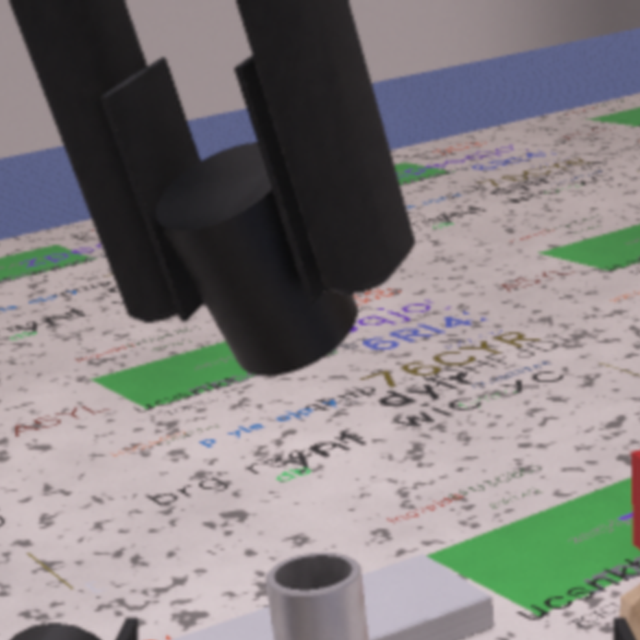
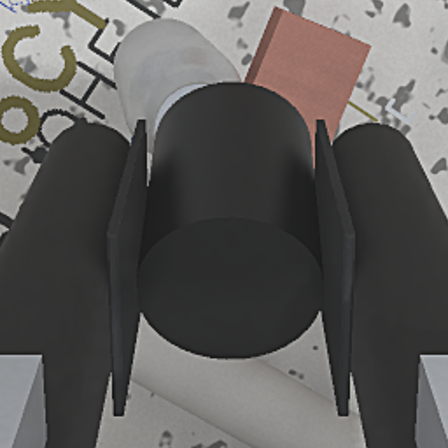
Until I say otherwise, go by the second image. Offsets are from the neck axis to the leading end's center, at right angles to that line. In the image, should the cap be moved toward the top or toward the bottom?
Bottom

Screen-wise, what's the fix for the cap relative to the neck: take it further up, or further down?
Take it further down on the screen.

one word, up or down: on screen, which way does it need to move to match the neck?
down

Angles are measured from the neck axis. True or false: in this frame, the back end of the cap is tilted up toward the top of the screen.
False

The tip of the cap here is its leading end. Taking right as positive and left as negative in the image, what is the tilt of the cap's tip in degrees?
9°

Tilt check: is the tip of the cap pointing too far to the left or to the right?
right

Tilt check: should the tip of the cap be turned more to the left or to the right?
left
